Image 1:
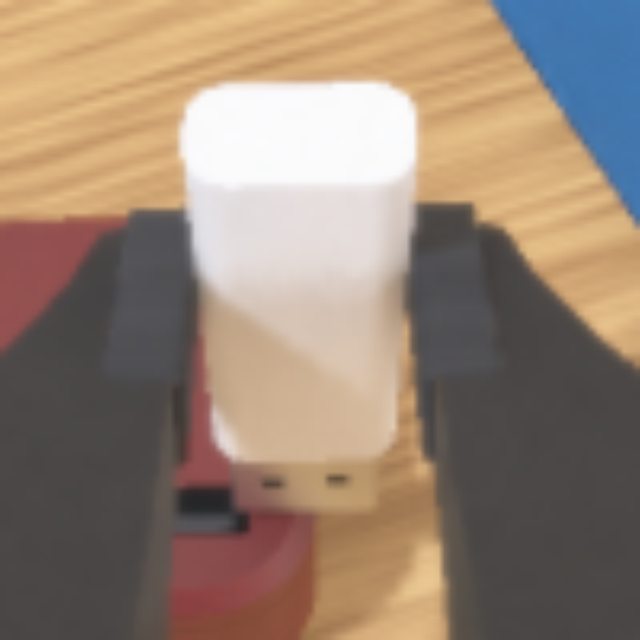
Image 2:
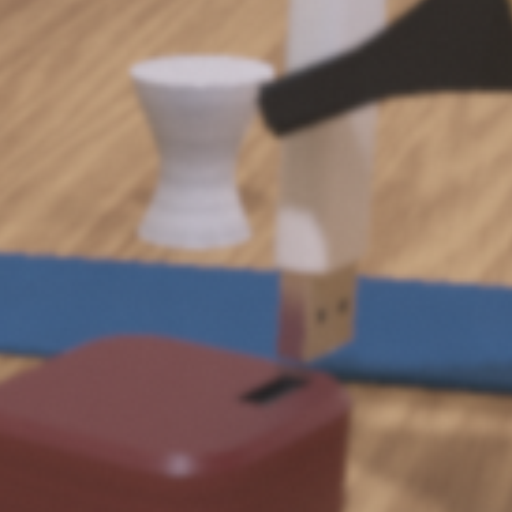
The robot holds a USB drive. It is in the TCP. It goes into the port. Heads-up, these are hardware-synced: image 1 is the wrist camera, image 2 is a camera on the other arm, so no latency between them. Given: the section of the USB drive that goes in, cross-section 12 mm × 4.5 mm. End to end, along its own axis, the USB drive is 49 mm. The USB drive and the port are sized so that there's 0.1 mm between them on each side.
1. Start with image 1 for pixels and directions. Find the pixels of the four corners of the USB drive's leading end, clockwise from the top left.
(234, 464), (375, 462), (377, 510), (234, 512)

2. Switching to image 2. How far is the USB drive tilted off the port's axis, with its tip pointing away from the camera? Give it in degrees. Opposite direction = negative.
0

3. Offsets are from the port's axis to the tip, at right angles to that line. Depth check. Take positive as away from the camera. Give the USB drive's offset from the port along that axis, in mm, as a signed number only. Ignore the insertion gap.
+9.9

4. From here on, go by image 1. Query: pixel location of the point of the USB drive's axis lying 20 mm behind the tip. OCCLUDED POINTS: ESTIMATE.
(303, 371)

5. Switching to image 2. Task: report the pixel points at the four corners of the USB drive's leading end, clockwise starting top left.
(275, 357), (323, 334), (353, 341), (305, 364)

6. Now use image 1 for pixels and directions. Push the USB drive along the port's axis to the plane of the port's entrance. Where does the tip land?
(305, 499)

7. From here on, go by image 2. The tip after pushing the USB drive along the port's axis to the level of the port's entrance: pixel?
(313, 367)

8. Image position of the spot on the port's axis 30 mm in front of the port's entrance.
(288, 160)

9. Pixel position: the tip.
(314, 349)

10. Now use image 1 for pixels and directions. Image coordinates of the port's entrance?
(177, 511)

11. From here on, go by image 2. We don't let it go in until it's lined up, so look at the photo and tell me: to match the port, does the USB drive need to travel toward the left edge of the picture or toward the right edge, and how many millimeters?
Toward the left edge, 4.7 mm

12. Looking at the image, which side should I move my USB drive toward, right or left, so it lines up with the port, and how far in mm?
Left, 4.7 mm

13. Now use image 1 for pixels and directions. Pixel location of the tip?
(305, 487)

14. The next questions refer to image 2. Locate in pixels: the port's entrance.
(274, 390)

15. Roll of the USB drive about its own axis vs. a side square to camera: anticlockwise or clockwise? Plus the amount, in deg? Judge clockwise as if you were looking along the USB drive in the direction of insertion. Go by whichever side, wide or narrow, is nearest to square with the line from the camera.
30° clockwise
